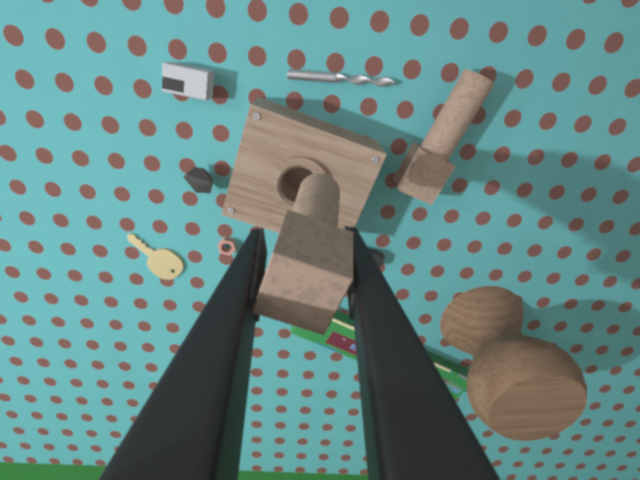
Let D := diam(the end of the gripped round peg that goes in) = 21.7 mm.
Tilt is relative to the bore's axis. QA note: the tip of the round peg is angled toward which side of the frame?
Right
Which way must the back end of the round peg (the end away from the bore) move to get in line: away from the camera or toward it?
Toward it
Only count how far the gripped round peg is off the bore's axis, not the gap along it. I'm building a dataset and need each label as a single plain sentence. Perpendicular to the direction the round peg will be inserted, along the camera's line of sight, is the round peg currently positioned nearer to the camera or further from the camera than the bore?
It is positioned nearer to the camera.
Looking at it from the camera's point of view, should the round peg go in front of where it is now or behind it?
behind
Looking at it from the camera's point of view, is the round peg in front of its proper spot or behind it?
front
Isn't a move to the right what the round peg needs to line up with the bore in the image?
No
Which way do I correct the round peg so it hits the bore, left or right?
left
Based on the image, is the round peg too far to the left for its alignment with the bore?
No
